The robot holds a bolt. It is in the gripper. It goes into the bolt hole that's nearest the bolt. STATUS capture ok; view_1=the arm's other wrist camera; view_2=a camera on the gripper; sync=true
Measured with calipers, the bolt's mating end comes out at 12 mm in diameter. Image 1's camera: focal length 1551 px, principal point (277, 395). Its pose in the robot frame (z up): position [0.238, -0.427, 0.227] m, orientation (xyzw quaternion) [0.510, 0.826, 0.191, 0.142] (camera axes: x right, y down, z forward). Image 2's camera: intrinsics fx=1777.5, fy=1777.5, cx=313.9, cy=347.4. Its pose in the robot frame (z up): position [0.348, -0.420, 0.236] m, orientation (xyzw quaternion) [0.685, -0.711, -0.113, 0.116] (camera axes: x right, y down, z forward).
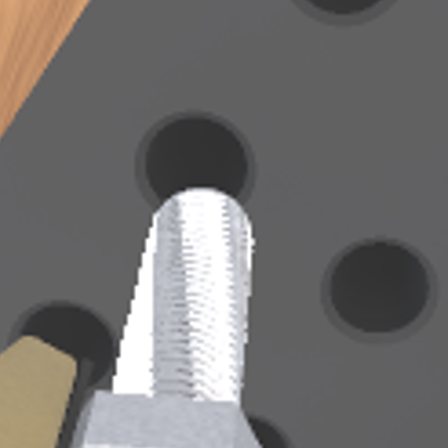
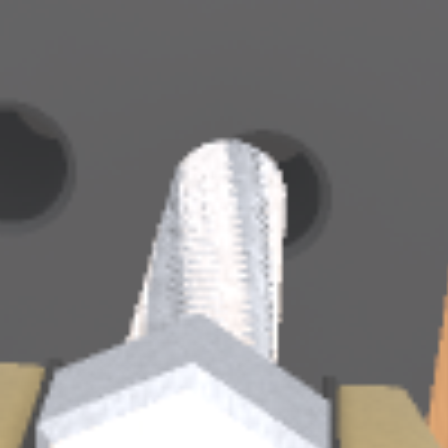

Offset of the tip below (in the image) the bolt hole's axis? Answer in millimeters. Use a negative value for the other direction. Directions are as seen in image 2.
-3.0
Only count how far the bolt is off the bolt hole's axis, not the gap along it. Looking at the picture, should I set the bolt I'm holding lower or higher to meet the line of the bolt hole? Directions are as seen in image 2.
lower
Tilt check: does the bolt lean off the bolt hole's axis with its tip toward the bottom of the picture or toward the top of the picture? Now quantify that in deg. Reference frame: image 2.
up, 2.7°
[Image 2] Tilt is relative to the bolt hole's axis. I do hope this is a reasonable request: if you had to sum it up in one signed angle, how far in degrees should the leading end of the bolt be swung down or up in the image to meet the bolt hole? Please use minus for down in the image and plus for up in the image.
-2.7°
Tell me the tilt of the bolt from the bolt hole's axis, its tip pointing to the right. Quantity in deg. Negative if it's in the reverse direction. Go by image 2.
0.7
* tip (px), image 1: (202, 233)
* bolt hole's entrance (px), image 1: (195, 169)
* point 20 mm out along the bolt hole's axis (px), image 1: (179, 228)
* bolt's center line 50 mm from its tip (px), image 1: (172, 420)
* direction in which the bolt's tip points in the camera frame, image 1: [0.01, -0.43, 0.90]
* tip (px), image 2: (228, 193)
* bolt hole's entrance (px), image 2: (263, 198)
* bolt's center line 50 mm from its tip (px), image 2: (198, 378)
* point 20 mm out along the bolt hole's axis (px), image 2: (260, 246)
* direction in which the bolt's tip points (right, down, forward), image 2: [0.00, -0.36, 0.93]
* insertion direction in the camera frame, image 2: [-0.01, -0.32, 0.95]
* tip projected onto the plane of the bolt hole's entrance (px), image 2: (231, 171)
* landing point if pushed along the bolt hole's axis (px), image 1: (209, 203)
